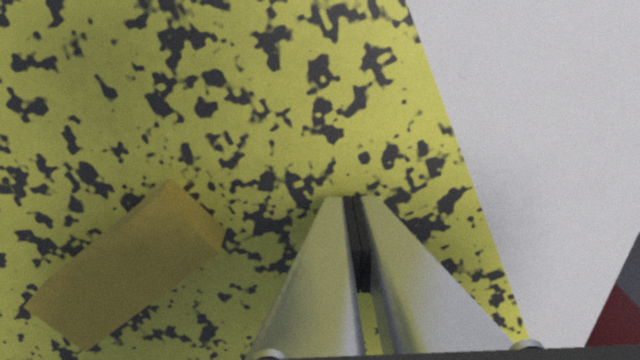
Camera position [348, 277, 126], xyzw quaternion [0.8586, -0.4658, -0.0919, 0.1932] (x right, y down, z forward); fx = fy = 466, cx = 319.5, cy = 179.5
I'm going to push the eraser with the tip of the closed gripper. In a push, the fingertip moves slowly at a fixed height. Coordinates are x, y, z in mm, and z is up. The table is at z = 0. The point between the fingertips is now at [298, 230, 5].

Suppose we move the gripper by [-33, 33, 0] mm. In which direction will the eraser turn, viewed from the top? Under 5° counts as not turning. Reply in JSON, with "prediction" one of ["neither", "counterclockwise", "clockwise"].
{"prediction": "neither"}

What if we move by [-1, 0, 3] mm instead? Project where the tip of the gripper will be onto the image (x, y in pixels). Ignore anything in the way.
[349, 223]

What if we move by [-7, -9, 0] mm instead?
[363, 244]
